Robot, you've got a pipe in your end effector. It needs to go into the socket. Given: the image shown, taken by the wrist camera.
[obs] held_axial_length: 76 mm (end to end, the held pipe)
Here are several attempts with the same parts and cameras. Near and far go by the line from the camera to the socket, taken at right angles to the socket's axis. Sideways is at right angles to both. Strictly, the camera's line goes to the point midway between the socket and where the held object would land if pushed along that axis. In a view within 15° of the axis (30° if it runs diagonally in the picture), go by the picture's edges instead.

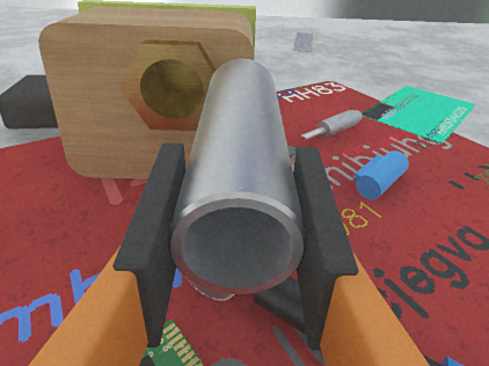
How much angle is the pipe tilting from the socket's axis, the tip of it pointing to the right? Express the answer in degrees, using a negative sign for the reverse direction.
0
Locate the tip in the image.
(242, 90)

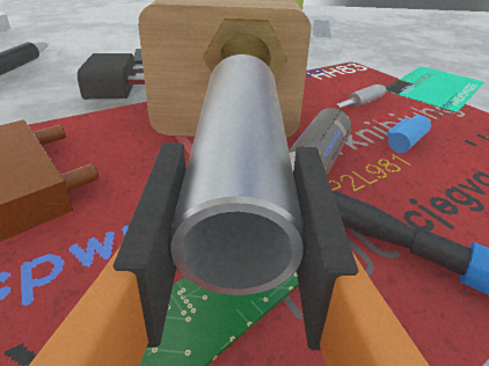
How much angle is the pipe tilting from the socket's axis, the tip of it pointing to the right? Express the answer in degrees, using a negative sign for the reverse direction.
0
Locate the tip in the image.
(242, 86)

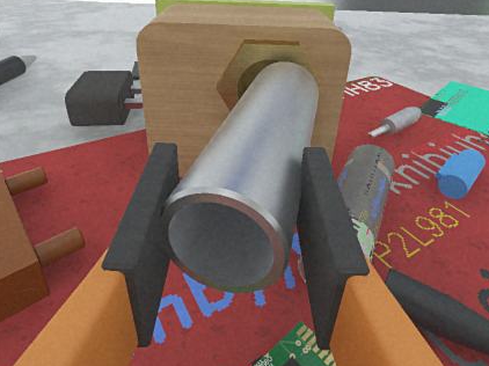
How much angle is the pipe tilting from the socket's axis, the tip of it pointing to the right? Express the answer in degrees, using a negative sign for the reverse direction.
14
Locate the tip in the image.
(284, 94)

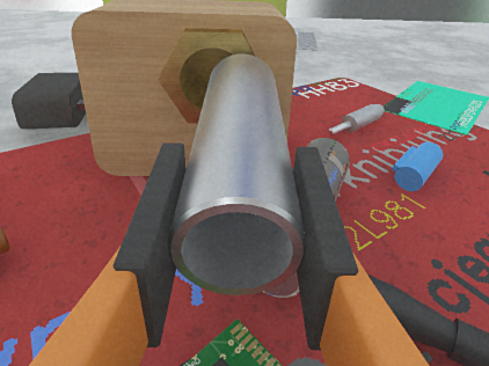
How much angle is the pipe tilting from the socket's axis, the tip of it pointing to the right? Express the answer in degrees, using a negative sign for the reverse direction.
2
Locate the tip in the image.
(242, 86)

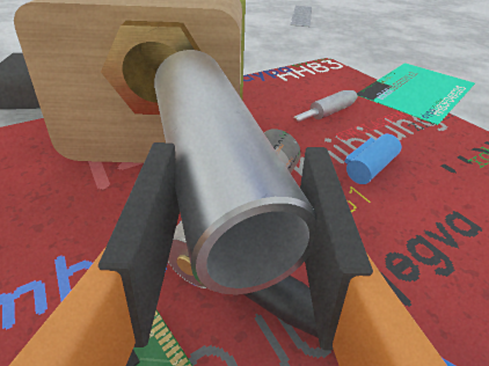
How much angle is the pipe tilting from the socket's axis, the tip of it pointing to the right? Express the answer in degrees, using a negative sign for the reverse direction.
-16
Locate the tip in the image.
(189, 82)

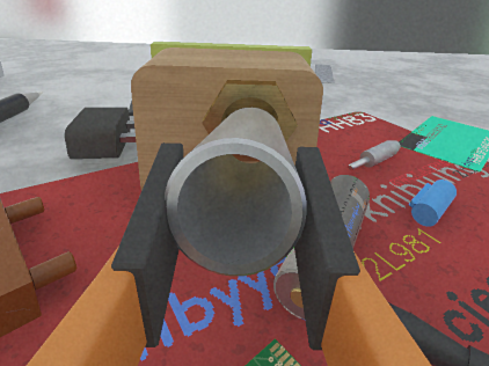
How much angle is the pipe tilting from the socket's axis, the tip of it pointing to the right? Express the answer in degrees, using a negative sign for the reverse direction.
2
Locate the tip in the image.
(250, 138)

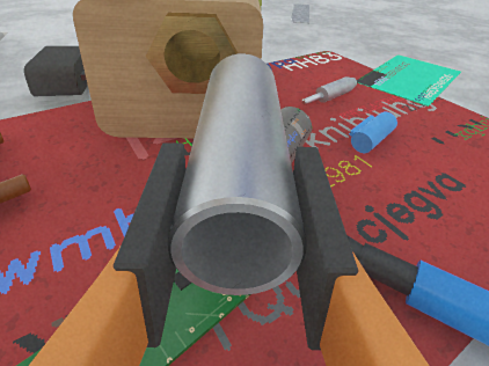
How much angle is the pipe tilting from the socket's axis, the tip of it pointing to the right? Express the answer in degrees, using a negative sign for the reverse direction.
2
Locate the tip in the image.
(242, 86)

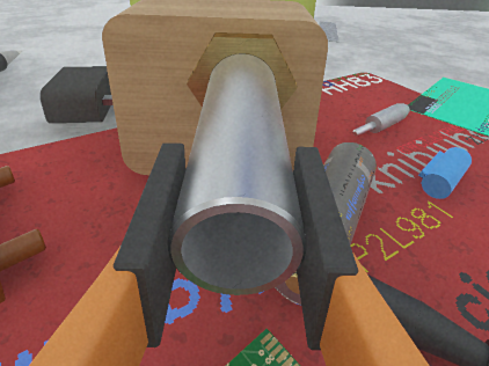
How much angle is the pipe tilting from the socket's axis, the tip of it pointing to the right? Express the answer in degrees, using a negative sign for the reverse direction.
0
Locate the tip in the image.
(242, 86)
